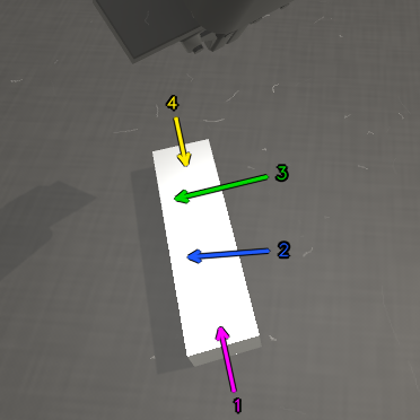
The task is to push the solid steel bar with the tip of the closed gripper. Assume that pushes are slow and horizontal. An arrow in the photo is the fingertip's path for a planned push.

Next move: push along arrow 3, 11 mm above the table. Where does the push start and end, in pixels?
From (266, 176) to (177, 198)

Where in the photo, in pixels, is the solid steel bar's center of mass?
(202, 240)

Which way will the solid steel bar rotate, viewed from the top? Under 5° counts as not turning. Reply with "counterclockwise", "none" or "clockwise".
counterclockwise
